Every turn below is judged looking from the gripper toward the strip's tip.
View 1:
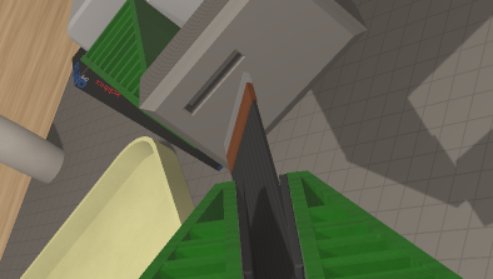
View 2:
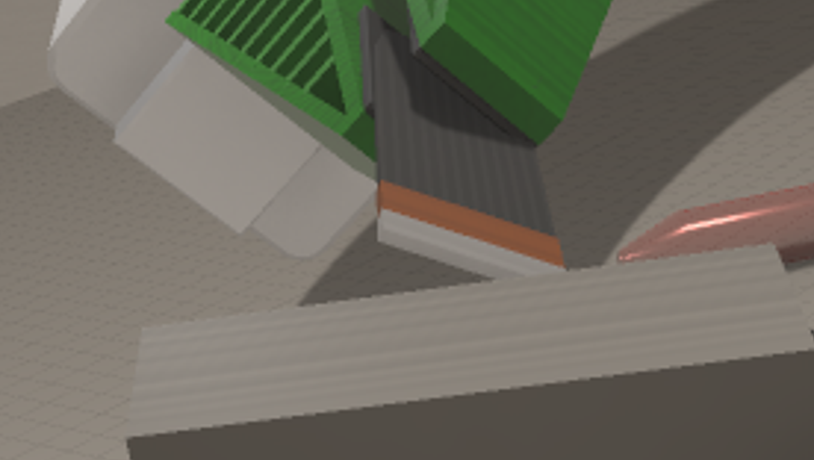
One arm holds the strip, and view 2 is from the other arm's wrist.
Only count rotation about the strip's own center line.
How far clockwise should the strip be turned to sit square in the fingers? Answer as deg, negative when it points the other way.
-21.4
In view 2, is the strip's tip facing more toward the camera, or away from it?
Toward
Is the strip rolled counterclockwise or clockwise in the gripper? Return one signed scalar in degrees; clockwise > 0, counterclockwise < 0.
21.4
